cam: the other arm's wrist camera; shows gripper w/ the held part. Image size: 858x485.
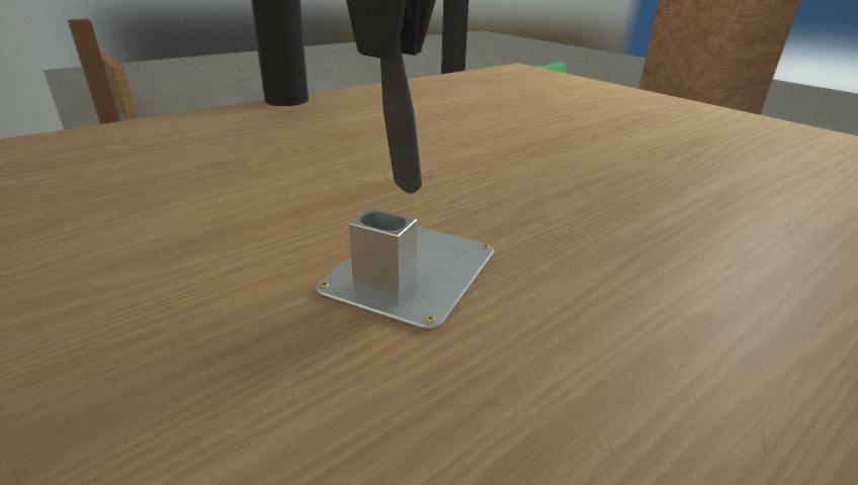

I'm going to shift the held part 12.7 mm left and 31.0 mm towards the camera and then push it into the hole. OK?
Not yet. Swing the held part's top 7 degrees right and 11 degrees away from the camera, pivoting on its lower end. Roll it 21 degrees counterclockwise, as seen from its top. Then make that move, and guide it straight in.
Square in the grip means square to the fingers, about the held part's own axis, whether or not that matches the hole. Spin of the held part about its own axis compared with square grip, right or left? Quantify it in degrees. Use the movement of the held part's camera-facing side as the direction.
left, 18 degrees
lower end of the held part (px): [408, 188]
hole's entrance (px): [383, 221]
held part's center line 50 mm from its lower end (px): [396, 98]
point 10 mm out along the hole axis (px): [382, 201]
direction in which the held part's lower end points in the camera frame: [0.08, 0.75, 0.65]
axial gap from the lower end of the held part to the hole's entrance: 2.7 mm
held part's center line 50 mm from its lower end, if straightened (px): [408, 91]
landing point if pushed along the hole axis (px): [408, 193]
